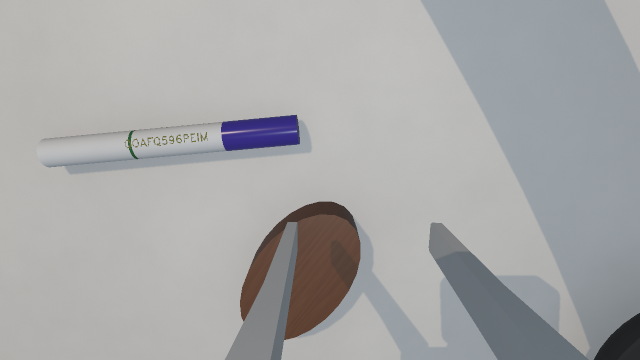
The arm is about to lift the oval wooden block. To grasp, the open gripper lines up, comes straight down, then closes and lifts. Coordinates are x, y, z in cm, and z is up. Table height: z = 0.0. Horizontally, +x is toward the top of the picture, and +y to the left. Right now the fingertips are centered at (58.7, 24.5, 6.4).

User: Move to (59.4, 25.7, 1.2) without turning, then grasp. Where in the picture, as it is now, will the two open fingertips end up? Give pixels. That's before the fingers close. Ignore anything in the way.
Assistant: (281, 187) and (382, 187)

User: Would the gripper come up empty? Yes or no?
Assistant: Yes

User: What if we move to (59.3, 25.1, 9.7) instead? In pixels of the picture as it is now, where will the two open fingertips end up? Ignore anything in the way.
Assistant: (271, 256) and (437, 257)

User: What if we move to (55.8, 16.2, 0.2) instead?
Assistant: (442, 240) and (535, 241)

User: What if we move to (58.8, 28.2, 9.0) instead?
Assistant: (188, 259) and (344, 260)

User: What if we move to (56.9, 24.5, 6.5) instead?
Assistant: (297, 273) and (427, 274)

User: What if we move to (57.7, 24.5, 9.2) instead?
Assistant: (292, 291) and (449, 292)

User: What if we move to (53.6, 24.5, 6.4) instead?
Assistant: (299, 338) and (421, 339)

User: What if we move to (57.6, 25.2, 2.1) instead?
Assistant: (289, 222) and (392, 223)

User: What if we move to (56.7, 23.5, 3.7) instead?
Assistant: (321, 250) and (431, 251)
